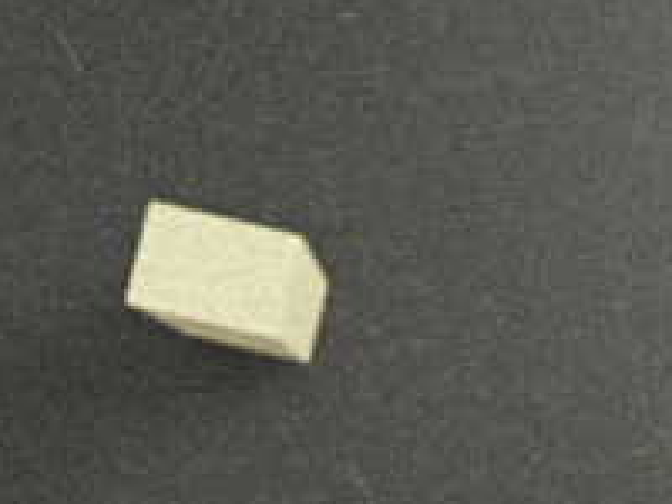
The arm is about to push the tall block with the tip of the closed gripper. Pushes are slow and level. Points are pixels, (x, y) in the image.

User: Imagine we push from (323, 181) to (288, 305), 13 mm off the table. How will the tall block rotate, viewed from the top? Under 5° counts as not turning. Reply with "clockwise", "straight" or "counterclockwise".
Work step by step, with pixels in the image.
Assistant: In the image, it goes mostly down.
The center of mass is at (239, 292). Projected to the push's height, it's at (254, 305).
The push's line passes right of the center of mass.
Pushing down, right of the center of mass, turns it clockwise.
Answer: clockwise
